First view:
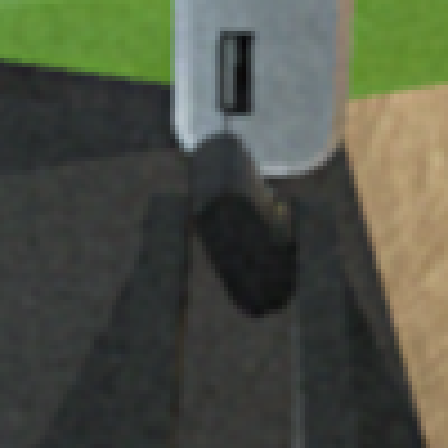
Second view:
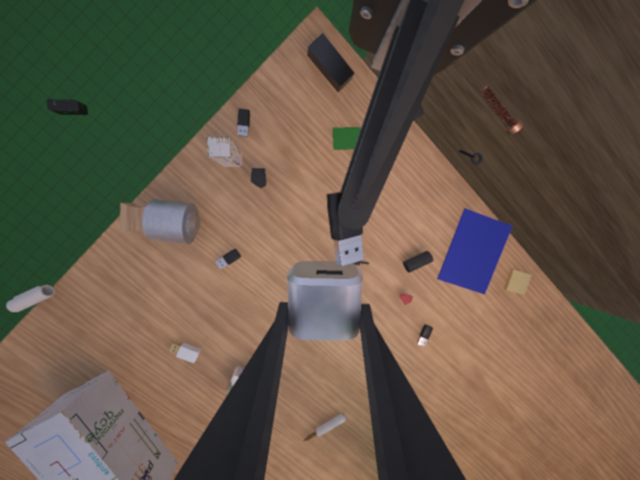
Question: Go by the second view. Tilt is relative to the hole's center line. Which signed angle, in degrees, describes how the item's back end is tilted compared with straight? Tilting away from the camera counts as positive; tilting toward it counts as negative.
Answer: +3.7°

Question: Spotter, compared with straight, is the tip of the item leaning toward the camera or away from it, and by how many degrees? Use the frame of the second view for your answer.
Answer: Toward the camera, 3.7°

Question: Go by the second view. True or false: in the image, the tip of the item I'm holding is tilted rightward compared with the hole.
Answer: True

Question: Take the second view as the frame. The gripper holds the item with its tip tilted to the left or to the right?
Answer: The tip is tilted to the right.

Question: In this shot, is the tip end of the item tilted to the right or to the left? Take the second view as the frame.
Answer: It's tilted to the right.

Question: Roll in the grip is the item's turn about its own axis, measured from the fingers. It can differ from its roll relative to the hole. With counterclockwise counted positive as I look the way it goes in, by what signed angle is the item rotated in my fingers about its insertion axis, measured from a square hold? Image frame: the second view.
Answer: 29.7°

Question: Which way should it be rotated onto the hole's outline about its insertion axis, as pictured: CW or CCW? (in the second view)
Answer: CW

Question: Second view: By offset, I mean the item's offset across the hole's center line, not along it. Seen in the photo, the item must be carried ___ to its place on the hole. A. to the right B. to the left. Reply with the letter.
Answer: B

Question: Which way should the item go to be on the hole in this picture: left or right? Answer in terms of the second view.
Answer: left

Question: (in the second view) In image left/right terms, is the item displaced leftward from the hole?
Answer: No
